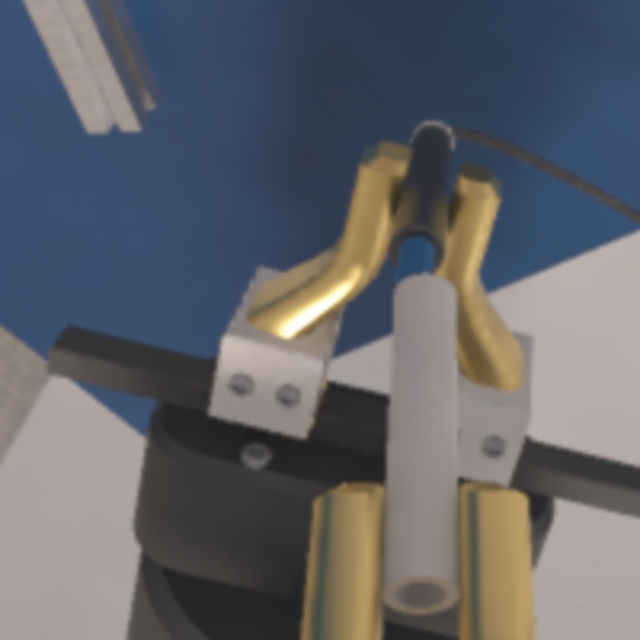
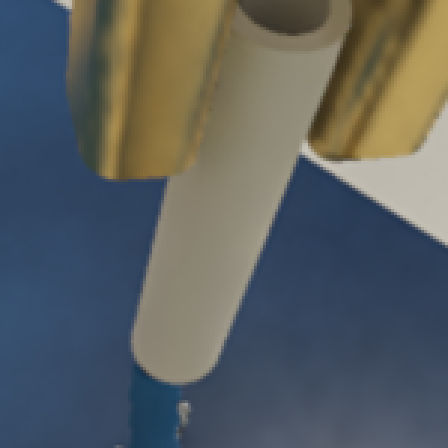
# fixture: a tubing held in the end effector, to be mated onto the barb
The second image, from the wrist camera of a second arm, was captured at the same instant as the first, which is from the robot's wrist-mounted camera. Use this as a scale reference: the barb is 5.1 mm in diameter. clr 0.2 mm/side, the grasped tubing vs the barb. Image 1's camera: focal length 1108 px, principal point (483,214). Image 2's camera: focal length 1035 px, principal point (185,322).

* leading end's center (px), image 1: (425,293)
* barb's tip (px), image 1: (412,285)
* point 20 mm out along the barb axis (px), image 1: (403,346)
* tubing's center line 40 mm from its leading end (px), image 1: (420,577)
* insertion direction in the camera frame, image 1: [-0.01, -0.29, 0.96]
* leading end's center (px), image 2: (175,345)
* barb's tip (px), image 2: (155,366)
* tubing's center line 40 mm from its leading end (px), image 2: (275,25)
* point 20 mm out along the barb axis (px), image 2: (156,171)
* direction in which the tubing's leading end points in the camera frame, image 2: [-0.15, 0.48, 0.86]
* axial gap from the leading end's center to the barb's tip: 2 mm
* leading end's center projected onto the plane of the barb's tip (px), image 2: (174,365)
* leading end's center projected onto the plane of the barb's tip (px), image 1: (425,287)
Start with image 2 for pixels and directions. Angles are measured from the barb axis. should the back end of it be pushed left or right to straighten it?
left
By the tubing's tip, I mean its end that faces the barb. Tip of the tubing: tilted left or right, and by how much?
Left by 7°
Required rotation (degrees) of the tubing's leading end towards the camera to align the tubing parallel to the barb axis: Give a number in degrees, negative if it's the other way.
+26
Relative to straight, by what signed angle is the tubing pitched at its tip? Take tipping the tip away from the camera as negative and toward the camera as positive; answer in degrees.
-26°
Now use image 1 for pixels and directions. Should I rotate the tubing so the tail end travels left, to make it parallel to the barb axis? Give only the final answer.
yes
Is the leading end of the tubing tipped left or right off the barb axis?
left
